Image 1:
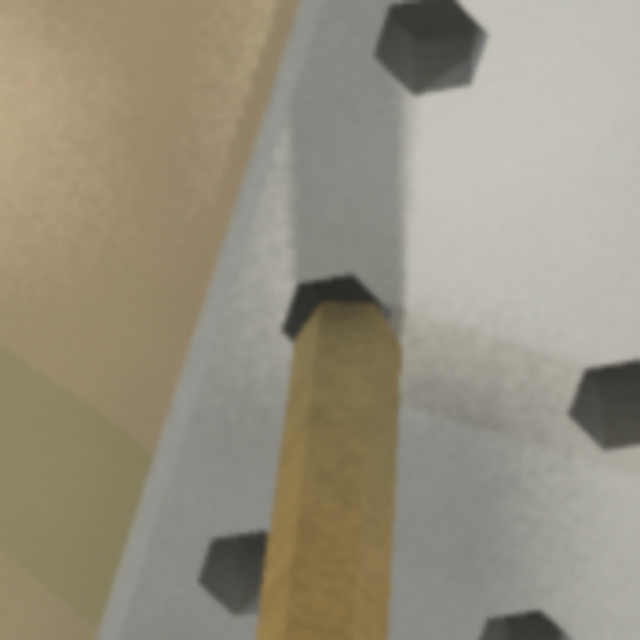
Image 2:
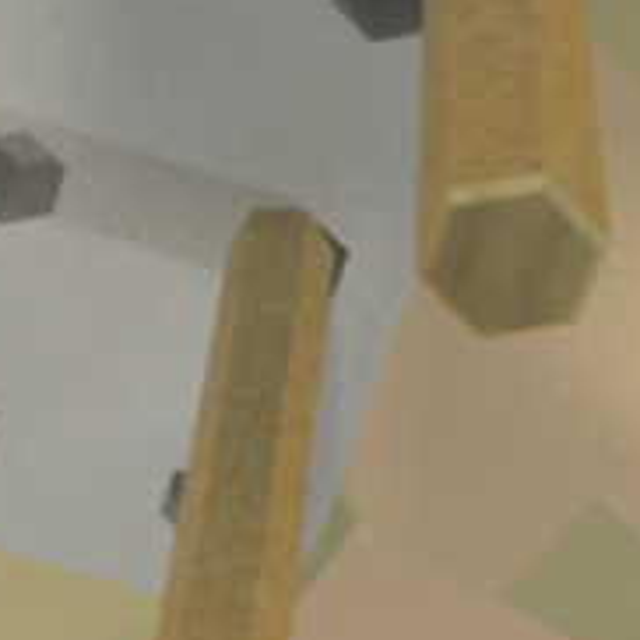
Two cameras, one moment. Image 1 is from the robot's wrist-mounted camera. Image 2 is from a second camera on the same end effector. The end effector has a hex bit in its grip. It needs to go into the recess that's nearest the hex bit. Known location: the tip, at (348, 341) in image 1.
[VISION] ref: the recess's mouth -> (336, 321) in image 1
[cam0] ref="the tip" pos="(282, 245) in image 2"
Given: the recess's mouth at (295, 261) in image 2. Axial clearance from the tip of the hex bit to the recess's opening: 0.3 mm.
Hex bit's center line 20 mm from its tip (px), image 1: (335, 491)
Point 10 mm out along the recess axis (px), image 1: (327, 395)
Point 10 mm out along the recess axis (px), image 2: (286, 333)
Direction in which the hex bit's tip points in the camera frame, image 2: [0.08, -0.43, 0.90]
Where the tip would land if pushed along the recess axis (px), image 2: (282, 243)
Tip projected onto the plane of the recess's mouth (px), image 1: (348, 339)

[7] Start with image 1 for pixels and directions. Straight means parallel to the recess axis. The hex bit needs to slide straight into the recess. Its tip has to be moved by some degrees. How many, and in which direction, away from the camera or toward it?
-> 2 degrees, toward the camera.

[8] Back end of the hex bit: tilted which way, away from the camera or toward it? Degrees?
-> Toward the camera, 2°

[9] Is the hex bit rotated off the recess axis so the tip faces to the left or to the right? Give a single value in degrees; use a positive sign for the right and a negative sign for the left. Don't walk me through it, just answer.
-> -1

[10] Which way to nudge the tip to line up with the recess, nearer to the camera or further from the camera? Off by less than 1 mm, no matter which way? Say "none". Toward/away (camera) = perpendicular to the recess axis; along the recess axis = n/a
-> Nearer

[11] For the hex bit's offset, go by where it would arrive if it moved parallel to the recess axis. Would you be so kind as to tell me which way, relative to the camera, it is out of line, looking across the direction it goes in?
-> Away from the camera

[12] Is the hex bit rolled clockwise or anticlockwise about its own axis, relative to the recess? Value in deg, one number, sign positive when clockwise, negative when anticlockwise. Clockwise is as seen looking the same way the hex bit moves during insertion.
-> 14

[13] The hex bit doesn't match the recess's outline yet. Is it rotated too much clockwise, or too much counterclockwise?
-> It's rotated too much clockwise.

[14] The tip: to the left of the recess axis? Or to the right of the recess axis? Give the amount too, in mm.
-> 1.1 mm right

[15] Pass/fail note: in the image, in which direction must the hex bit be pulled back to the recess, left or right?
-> Left
